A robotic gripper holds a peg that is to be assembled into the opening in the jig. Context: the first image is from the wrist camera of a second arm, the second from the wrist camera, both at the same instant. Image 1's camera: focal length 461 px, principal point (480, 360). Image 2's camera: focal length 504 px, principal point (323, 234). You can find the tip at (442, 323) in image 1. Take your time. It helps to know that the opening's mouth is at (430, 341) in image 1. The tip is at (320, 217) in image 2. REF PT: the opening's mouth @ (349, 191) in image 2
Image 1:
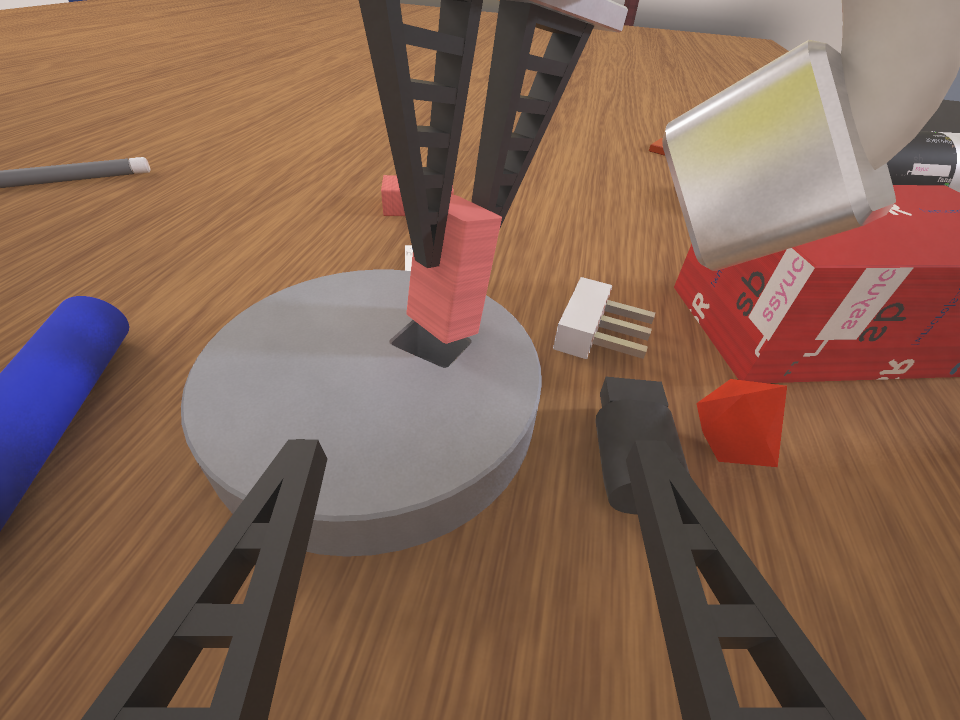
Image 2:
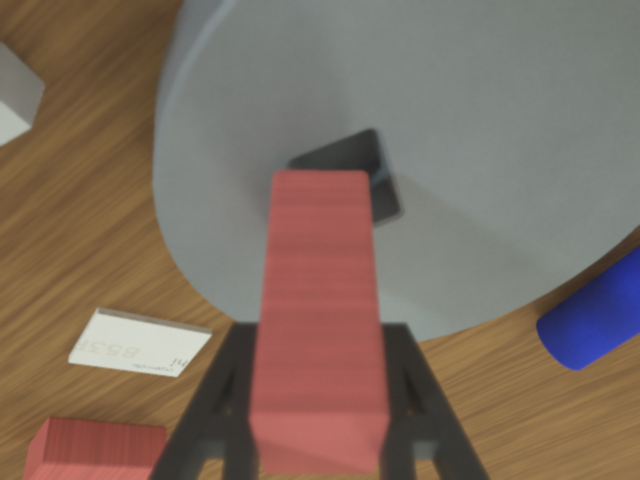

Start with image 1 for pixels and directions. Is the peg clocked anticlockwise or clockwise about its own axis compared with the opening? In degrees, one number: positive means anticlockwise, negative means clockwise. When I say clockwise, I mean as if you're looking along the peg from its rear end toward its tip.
-18.5
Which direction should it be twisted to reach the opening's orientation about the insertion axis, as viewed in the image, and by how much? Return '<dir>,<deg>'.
counterclockwise,18.5
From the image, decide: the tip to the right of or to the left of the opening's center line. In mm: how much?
3.9 mm right
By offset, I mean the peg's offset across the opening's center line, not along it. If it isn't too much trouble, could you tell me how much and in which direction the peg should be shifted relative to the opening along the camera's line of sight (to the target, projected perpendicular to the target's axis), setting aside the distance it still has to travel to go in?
5.1 mm toward the camera
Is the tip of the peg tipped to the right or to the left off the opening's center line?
Left
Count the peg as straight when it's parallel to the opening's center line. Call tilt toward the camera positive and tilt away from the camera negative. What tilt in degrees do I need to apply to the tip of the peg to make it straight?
-9.0°
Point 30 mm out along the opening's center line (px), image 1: (428, 264)
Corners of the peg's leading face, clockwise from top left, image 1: (404, 313), (439, 304), (479, 333), (445, 344)
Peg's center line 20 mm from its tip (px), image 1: (450, 268)
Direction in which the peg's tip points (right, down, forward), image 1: [-0.18, 0.82, 0.54]
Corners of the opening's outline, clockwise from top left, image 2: (286, 164), (376, 128), (403, 215), (327, 243)
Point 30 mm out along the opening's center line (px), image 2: (400, 330)
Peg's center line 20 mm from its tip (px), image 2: (319, 314)
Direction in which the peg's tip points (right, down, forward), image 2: [0.00, -0.75, 0.66]
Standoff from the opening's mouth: 3.8 mm
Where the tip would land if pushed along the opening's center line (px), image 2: (316, 202)
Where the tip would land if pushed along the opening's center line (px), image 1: (442, 331)
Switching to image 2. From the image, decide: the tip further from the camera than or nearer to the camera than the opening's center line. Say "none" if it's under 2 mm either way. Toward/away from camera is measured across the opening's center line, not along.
none
